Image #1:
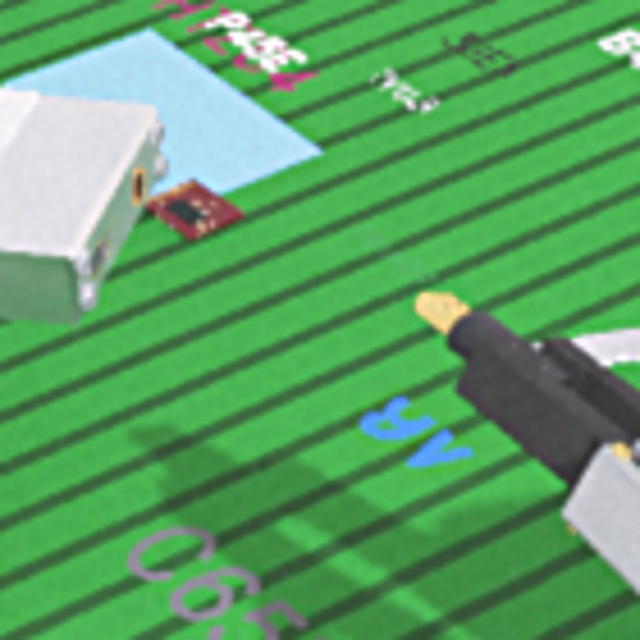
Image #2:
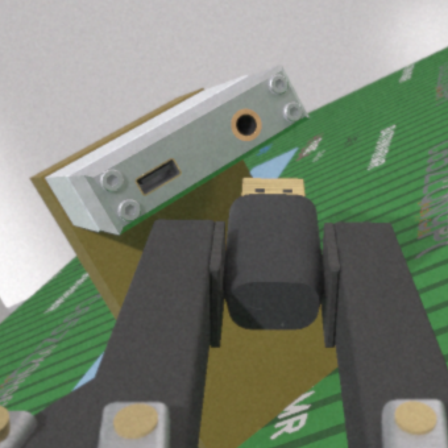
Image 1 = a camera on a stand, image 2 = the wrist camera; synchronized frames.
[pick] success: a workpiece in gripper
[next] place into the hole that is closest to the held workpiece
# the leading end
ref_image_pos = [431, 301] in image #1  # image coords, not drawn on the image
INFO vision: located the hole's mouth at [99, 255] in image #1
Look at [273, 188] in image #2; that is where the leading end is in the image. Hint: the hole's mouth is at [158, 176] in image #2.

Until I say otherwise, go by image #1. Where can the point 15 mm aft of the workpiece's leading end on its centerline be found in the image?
[475, 335]
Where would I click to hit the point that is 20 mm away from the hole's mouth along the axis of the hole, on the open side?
[178, 262]
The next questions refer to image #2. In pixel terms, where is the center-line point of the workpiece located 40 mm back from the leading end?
[274, 305]
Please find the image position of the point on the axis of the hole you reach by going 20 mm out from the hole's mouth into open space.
[177, 175]
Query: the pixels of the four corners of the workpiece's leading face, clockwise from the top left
[243, 177], [303, 178], [302, 198], [242, 197]
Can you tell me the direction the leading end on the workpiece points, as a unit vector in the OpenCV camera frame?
[-0.08, -0.40, 0.91]
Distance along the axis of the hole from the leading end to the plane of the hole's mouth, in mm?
82.7 mm
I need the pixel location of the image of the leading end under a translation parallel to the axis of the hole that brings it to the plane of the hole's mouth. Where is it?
[164, 187]
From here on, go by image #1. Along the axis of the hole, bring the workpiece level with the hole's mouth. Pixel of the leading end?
[101, 268]
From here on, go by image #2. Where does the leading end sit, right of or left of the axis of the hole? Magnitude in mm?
right, 1.9 mm
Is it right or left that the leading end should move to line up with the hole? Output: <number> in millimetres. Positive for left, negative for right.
1.9
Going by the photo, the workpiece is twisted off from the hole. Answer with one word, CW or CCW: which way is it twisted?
CW
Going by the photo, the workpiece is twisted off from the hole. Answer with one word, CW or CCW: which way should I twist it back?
CCW
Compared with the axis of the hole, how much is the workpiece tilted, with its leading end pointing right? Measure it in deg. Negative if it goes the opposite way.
20
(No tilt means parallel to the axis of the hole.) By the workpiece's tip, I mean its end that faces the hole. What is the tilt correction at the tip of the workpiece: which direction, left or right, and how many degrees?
Left, 20°
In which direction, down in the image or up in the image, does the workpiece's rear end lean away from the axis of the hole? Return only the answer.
down
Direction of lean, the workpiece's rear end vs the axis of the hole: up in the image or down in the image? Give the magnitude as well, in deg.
down, 27°
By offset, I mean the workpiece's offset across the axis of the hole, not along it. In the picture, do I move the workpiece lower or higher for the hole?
Move it higher in the picture.
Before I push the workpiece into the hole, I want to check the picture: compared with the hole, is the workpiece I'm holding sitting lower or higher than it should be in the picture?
lower
